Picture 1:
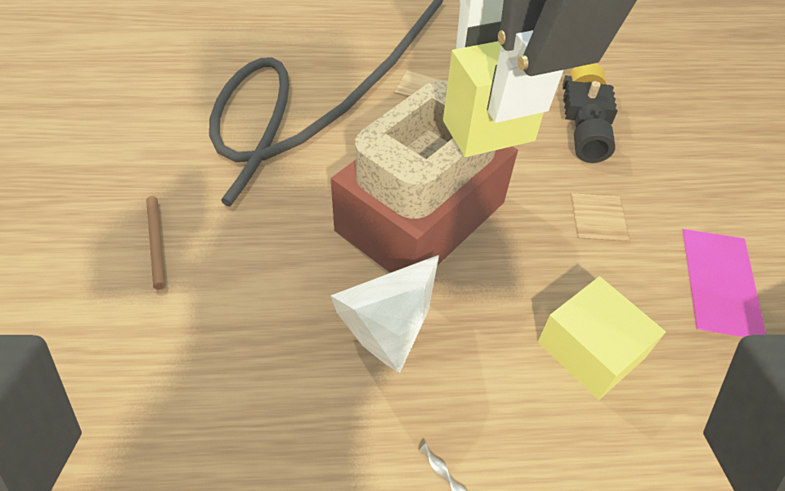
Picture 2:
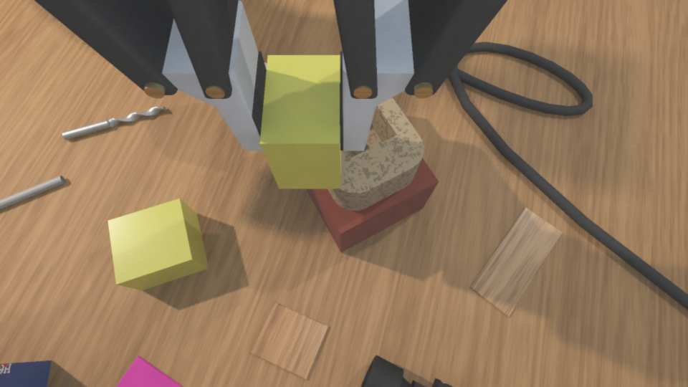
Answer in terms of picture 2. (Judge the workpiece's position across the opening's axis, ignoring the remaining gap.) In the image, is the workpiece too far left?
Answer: Yes
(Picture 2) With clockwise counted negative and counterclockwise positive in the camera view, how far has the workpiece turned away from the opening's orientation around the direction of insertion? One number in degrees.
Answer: -29°
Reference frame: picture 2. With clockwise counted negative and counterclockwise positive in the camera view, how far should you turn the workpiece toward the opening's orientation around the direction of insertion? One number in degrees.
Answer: +29°
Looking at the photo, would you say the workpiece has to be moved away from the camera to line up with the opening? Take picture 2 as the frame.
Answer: Yes
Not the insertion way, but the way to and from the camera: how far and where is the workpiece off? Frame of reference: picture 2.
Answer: 19.8 mm too close to the camera
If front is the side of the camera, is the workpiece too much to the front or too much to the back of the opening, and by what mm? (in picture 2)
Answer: Too much to the front, 19.8 mm.
